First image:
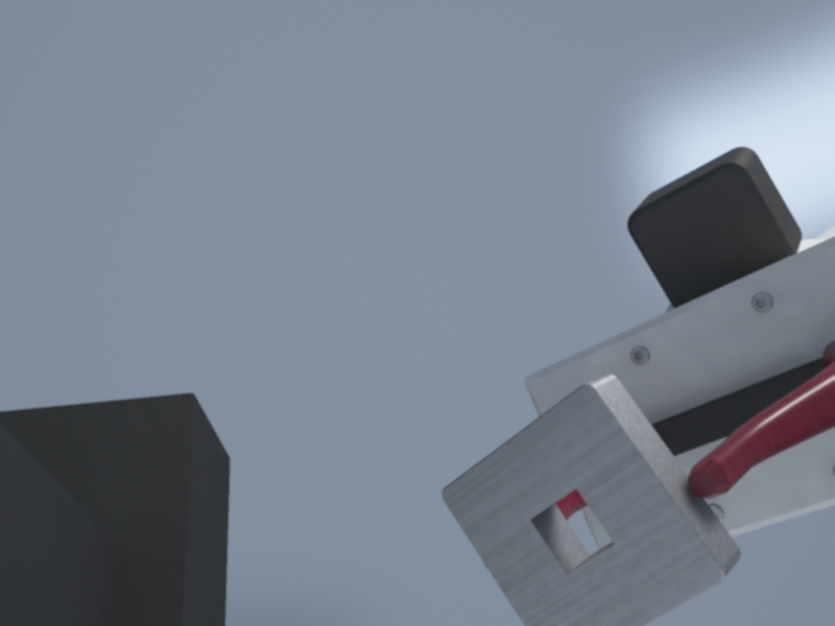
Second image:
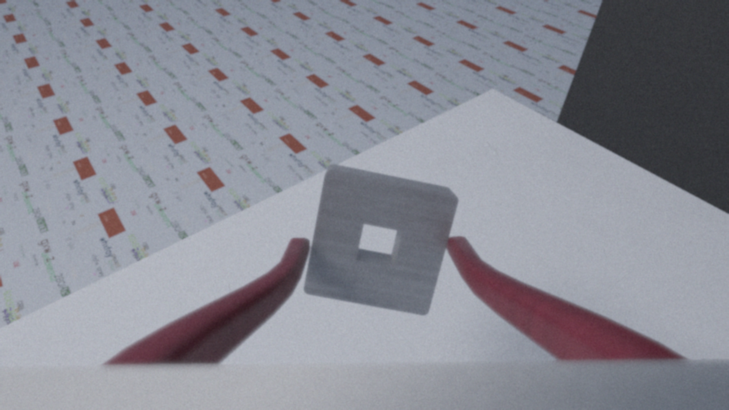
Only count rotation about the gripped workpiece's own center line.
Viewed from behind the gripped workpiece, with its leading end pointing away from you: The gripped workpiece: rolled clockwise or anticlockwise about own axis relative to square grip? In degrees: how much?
Clockwise, 12°
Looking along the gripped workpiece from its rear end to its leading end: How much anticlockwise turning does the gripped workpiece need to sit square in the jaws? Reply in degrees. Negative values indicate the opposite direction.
12
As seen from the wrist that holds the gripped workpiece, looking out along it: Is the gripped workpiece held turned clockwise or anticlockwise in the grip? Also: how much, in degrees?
Clockwise, 12°
